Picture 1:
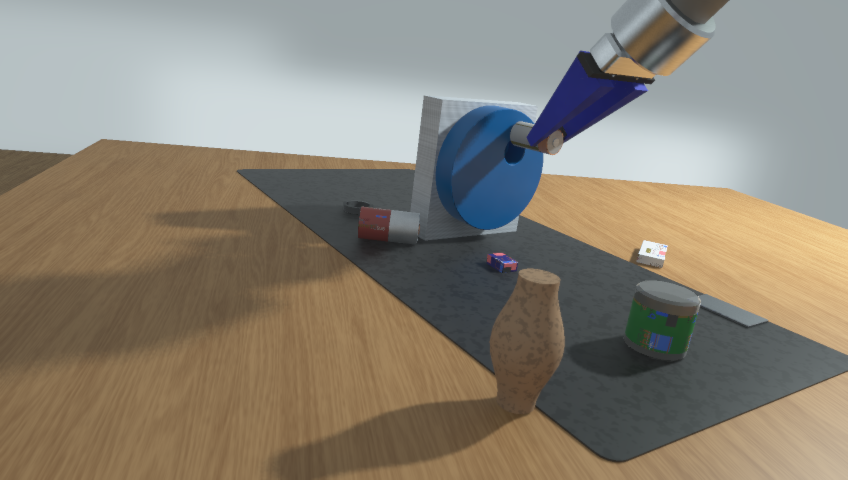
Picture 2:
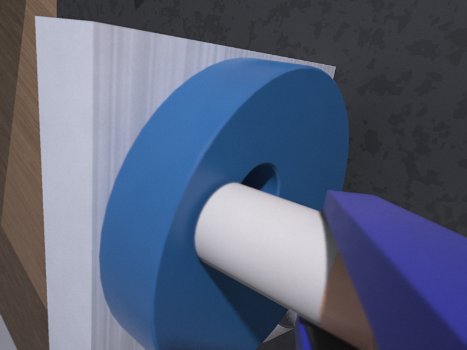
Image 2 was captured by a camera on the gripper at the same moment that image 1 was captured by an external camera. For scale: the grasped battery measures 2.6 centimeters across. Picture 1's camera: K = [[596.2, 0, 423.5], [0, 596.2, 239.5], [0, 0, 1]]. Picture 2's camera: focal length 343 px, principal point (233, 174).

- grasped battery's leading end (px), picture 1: (518, 133)
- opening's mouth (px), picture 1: (514, 151)
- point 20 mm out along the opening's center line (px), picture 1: (528, 155)
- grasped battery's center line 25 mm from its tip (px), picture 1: (536, 137)
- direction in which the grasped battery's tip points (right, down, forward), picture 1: [-0.62, -0.30, 0.73]
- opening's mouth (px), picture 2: (256, 203)
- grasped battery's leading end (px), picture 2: (224, 223)
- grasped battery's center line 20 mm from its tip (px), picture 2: (279, 247)
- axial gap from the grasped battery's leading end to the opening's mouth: 2 mm
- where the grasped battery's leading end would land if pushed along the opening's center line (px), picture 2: (219, 220)
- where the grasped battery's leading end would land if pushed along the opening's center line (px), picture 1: (517, 133)
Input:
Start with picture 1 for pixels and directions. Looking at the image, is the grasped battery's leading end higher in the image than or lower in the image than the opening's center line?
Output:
higher
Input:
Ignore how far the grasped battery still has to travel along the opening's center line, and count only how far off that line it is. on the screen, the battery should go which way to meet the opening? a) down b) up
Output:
a
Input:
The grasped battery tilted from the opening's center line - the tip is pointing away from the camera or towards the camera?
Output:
towards
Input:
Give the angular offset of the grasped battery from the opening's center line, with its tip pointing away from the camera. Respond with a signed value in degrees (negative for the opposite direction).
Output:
-3.0
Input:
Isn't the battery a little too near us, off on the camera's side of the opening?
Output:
Yes
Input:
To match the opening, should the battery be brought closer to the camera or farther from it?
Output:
Farther
